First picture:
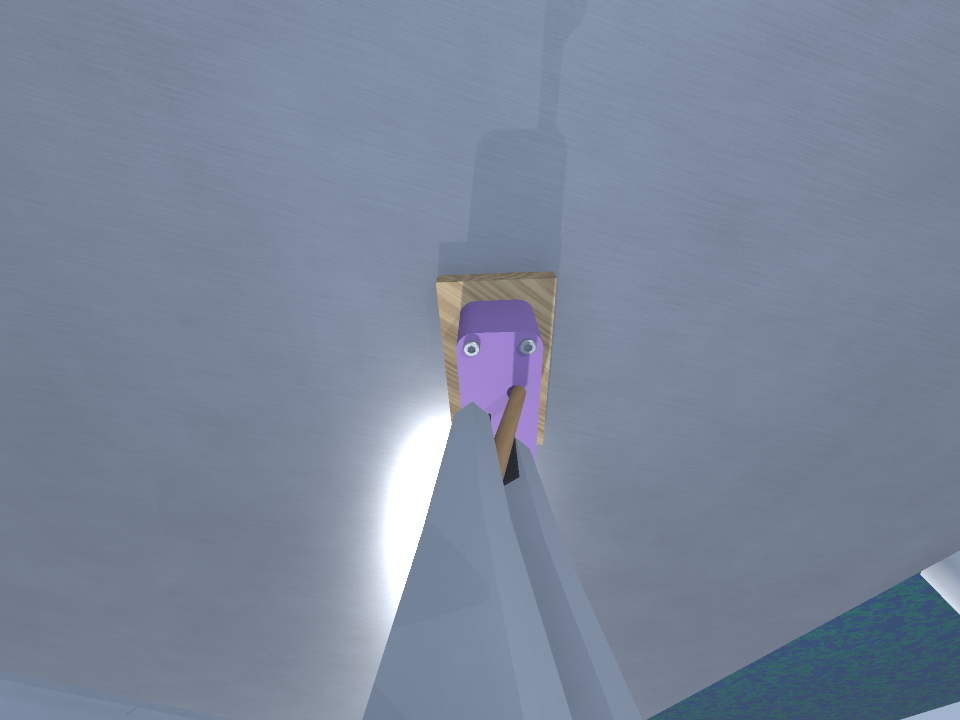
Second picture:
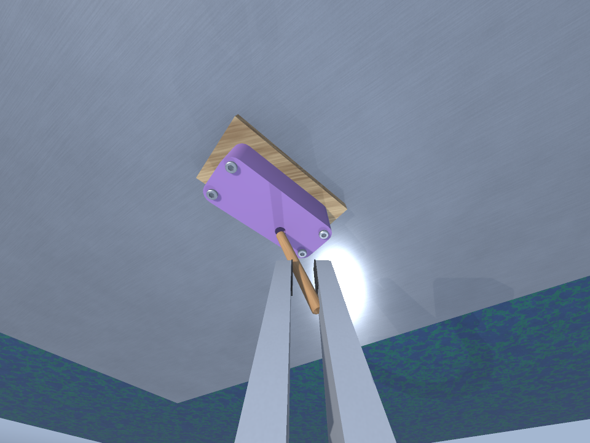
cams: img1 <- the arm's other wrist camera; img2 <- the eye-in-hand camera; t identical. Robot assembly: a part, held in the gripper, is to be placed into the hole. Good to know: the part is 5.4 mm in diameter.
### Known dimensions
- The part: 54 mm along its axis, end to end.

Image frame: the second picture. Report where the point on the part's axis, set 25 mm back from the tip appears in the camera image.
(294, 262)
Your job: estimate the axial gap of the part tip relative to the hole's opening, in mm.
0.9
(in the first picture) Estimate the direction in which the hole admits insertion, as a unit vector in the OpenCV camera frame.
[0.00, -0.55, 0.84]
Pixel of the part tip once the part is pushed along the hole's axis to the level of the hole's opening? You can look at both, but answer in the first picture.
(518, 390)
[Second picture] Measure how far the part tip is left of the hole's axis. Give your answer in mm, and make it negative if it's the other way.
-0.1
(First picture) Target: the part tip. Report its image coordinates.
(519, 391)
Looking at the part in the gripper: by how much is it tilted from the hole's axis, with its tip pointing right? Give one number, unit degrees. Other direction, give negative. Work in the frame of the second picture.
-19.7
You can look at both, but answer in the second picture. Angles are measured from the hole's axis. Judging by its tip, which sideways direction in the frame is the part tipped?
Left
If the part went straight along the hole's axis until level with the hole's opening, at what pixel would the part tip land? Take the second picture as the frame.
(280, 233)
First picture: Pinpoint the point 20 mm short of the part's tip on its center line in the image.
(511, 416)
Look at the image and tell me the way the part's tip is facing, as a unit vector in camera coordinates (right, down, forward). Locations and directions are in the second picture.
[-0.34, -0.52, 0.79]
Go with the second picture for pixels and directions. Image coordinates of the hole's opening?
(280, 231)
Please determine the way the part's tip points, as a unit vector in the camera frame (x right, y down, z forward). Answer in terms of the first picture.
[0.23, -0.30, 0.93]
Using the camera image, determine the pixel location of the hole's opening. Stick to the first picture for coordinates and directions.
(515, 392)
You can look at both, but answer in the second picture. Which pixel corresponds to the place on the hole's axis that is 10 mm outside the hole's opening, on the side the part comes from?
(279, 242)
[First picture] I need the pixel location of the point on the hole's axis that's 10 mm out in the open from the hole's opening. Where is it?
(517, 410)
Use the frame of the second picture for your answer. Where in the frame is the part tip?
(280, 234)
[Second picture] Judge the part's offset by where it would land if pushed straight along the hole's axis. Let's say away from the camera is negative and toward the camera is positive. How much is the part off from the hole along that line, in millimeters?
-1.6 mm
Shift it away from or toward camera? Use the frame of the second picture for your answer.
Toward
